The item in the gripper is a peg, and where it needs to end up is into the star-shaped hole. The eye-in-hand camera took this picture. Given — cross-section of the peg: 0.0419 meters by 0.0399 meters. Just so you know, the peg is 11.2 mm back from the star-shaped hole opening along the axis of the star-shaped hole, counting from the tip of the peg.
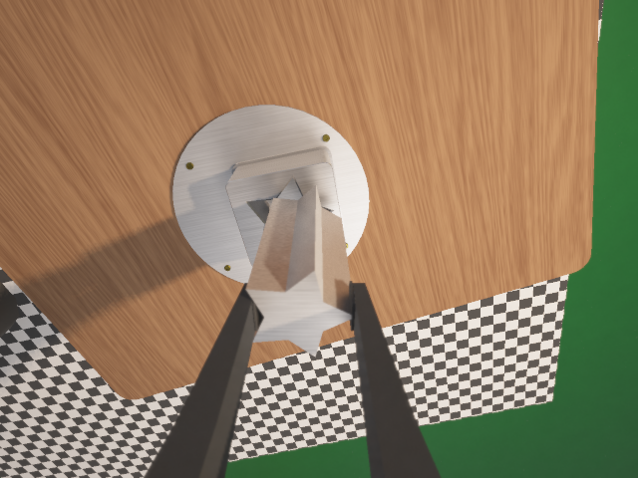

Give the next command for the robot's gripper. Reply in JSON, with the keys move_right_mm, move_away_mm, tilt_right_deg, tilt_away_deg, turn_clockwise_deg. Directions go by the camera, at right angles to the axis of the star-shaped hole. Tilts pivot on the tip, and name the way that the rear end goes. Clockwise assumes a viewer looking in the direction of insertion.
{"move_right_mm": -9.6, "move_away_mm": 5.9, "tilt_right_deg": 3, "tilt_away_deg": -2, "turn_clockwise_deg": -11}
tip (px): (304, 218)
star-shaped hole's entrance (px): (289, 219)
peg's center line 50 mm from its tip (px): (301, 263)
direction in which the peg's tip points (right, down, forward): [0.00, -0.48, 0.88]
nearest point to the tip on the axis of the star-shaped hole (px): (288, 226)
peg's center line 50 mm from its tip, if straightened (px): (305, 261)
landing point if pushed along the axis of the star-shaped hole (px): (304, 211)
